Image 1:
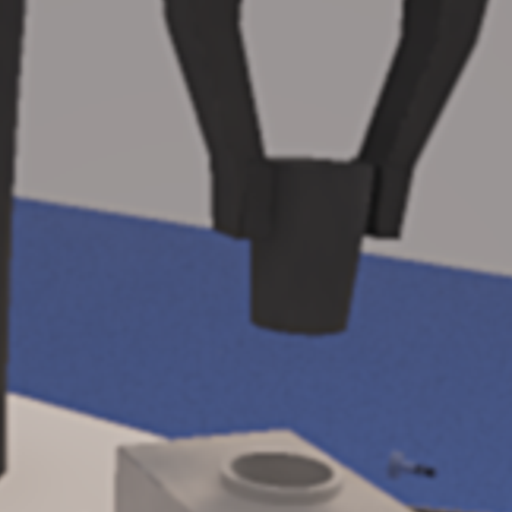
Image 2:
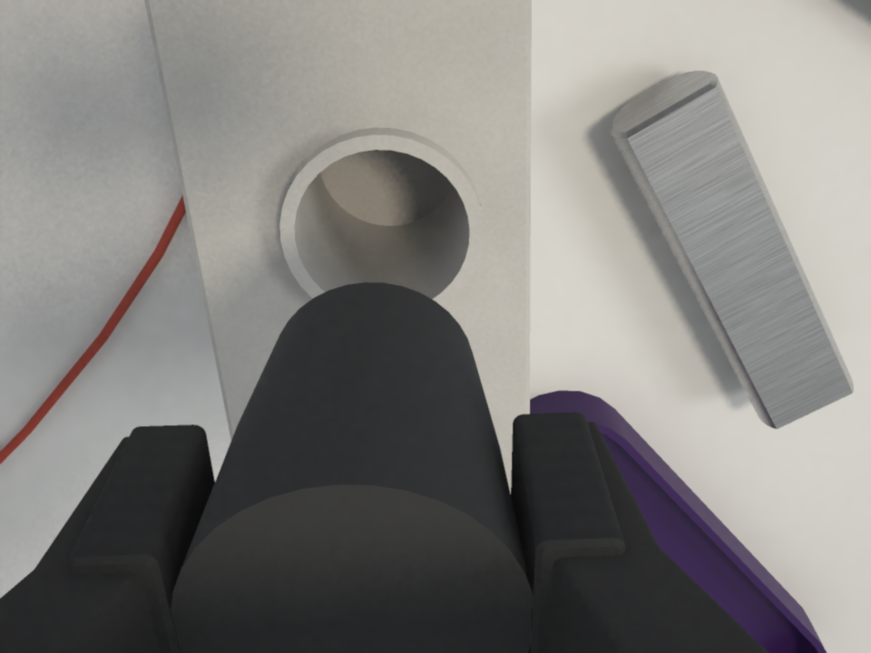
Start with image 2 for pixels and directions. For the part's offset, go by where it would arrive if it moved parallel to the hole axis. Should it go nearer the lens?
Yes
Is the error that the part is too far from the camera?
Yes
